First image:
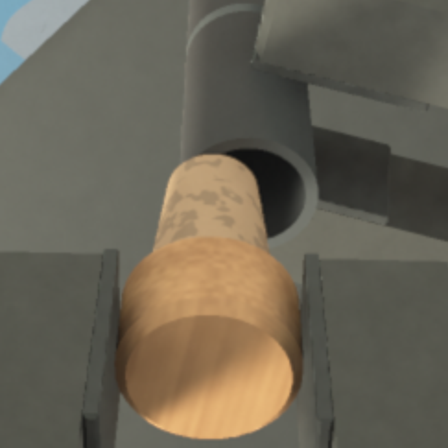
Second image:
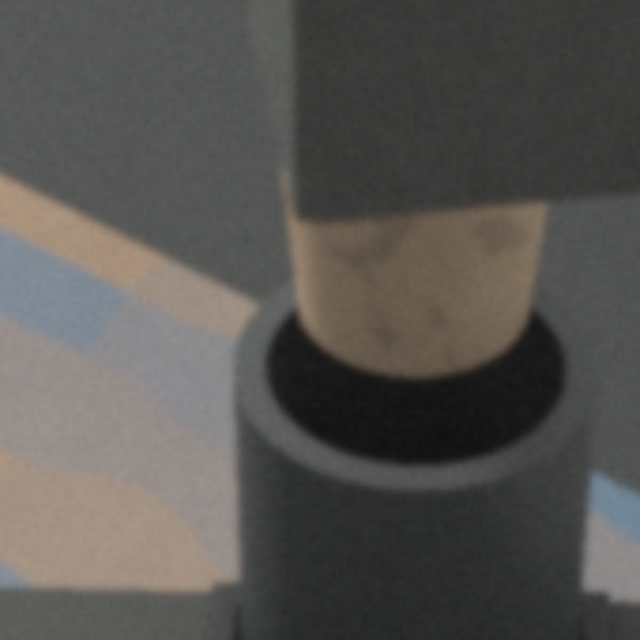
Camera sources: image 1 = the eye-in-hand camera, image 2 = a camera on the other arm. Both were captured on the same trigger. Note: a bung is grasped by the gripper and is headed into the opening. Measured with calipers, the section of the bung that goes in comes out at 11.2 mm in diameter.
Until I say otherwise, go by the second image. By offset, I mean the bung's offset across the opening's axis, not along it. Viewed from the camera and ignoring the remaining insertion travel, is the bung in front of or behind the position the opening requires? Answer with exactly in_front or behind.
behind
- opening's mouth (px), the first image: [248, 196]
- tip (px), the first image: [212, 191]
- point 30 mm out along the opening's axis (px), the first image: [252, 420]
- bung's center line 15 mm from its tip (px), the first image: [210, 291]
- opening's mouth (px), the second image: [415, 364]
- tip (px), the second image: [413, 301]
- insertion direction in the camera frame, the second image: [-0.01, 0.80, 0.60]
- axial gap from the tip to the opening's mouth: 0.2 mm
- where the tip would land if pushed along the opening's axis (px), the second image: [413, 304]
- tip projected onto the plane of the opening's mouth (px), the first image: [212, 190]
